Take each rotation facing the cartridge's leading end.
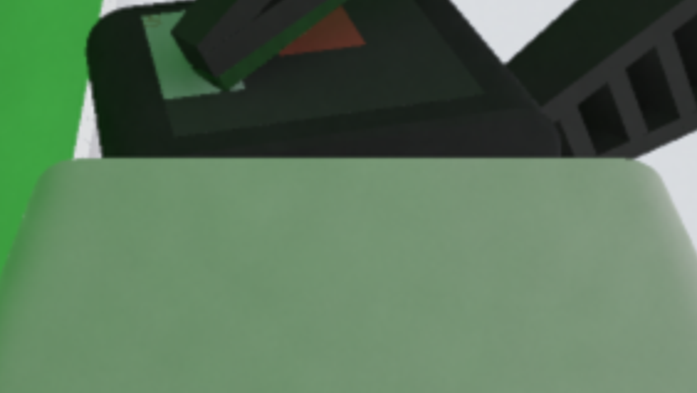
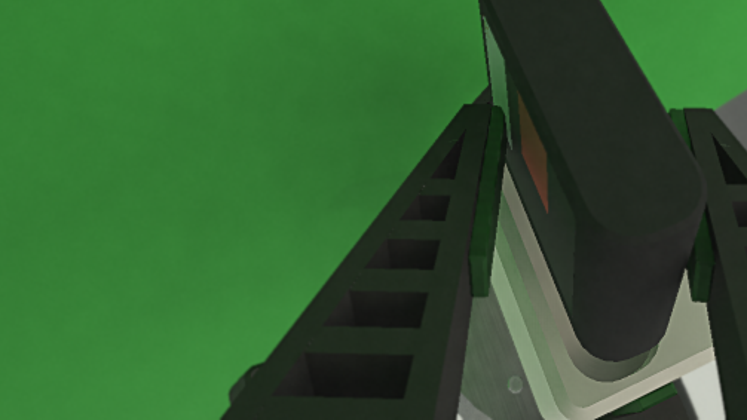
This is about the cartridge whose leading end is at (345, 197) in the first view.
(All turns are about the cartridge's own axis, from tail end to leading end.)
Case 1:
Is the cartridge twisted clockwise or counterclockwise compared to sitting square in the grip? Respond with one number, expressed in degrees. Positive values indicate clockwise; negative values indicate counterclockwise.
23
